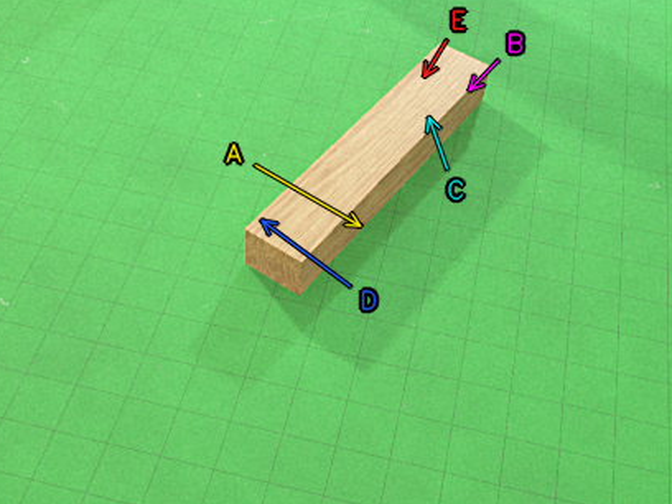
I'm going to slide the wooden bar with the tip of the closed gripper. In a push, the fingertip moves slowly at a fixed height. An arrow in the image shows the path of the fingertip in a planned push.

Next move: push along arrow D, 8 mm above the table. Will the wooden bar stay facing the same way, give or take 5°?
No.
